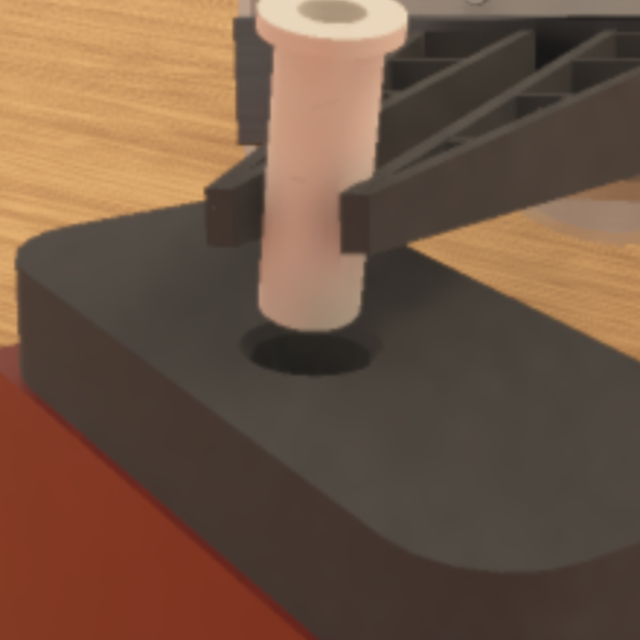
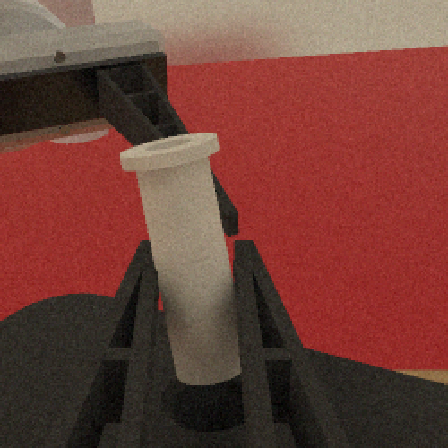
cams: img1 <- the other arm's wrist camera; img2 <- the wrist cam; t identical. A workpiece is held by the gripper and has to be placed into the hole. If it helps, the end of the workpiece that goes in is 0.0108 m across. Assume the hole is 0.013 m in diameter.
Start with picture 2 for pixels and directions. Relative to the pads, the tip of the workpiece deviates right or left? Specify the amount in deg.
right, 11°
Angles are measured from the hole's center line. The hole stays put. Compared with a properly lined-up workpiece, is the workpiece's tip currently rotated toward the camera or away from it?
The tip is rotated 7° toward the camera.
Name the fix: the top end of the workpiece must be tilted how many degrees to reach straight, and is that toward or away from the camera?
7 degrees toward the camera
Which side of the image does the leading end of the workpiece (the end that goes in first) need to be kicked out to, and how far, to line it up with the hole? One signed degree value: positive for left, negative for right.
5°
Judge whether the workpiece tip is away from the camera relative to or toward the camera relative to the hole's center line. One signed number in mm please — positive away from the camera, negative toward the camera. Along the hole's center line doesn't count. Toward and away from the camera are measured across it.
0
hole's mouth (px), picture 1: (311, 345)
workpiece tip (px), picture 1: (309, 304)
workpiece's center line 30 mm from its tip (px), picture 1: (330, 39)
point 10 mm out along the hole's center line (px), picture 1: (313, 258)
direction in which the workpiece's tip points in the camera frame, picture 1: [-0.06, 0.87, 0.49]
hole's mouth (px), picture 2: (212, 396)
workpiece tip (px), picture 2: (212, 366)
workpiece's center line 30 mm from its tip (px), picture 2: (172, 164)
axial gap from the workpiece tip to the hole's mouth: 5 mm
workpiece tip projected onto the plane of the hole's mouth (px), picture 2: (215, 396)
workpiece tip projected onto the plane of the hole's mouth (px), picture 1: (308, 344)
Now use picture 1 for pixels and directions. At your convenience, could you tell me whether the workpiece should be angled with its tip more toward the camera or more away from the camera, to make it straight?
Toward
